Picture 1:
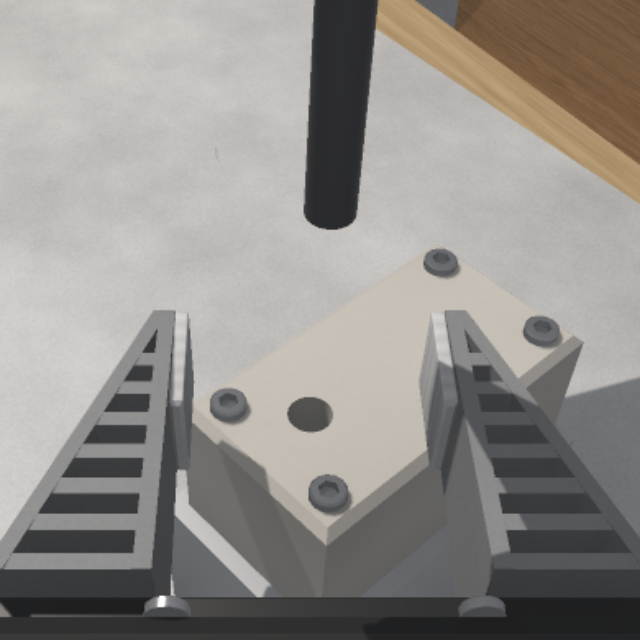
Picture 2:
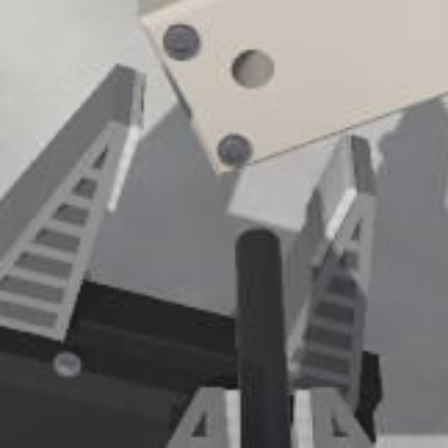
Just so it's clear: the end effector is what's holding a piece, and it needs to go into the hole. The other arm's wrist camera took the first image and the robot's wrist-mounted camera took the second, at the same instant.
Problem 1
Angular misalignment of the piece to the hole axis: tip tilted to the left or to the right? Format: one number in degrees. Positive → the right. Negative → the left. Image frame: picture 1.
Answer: 0
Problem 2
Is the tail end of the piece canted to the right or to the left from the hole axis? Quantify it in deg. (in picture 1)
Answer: 0°
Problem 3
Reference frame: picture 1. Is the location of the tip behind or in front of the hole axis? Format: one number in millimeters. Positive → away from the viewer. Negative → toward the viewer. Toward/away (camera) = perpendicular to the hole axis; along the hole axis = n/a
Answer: -2.3
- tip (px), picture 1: (330, 212)
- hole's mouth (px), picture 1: (310, 414)
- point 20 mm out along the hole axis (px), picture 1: (315, 327)
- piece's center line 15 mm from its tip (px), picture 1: (337, 111)
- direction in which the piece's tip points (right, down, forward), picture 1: [-0.01, 0.64, 0.77]
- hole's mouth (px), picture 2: (252, 69)
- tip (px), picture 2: (258, 246)
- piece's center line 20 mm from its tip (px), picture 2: (261, 341)
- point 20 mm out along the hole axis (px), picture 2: (255, 138)
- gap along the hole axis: 43.5 mm
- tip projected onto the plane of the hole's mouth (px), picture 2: (252, 82)
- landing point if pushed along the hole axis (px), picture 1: (315, 426)
